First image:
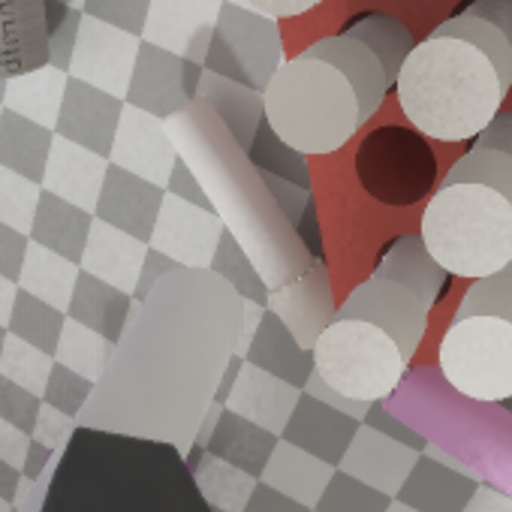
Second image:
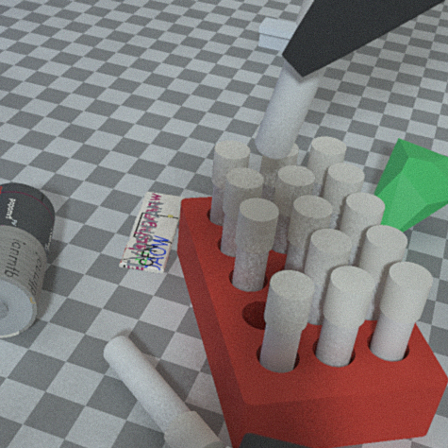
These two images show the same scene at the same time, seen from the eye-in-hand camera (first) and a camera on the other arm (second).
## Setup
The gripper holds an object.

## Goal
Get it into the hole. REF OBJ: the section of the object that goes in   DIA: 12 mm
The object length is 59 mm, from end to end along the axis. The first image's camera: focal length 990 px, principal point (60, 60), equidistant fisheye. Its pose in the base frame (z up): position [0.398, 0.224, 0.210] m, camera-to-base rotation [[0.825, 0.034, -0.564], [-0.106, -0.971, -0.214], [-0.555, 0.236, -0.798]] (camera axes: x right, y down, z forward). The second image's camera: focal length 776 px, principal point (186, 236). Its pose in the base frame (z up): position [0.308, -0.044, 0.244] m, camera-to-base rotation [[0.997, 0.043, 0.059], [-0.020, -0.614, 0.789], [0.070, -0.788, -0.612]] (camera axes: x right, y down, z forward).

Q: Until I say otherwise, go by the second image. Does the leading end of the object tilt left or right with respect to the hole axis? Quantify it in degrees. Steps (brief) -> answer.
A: Leading end at (271, 147)
20 mm back along its center line: (292, 97)
If it were straight, that would be at (280, 91)
The difference has a component of 12.2 px right
At about 3.31 px/mm, that's 12.2 / 3.31 = 3.7 mm
Its rear end leans asin(3.7 / 20) = 11° that way, so its leading end points left
Answer: 11 degrees left
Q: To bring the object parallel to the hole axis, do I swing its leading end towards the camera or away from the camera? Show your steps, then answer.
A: Leading end at (271, 147)
20 mm back along its center line: (292, 97)
If it were straight, that would be at (280, 91)
The difference has a component of 3.4 px towards the camera
At about 1.51 px/mm, that's 3.4 / 1.51 = 2.3 mm
Its rear end leans asin(2.3 / 20) = 7° that way, so its leading end points away from the camera
Answer: Towards
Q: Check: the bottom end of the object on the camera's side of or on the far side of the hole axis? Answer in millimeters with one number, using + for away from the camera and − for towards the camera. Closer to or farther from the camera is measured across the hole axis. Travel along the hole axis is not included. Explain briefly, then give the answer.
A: The second image: leading end at (271, 147), hole at (262, 315)
The first image: leading end at (199, 303), hole at (395, 166)
Let g be the gap along the axis, d the offset away from the second image's camera, and s the offset to the right in the second image
s ≈ -6.3 mm
In the second image it looks 53.0 mm out along the axis: 0.74 g + 0.68 d + 0.01 s = 53.0
In the first image it looks 27.3 mm out along the axis: 0.42 g - 0.82 d - 0.38 s = 27.3
Solving: g = 67.7 mm, d = 4.3 mm
Answer: 4.3
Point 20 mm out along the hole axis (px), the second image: (269, 274)
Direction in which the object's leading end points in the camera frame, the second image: [-0.23, 0.67, 0.70]
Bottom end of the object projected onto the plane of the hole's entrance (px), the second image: (246, 304)
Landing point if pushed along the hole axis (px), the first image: (367, 133)
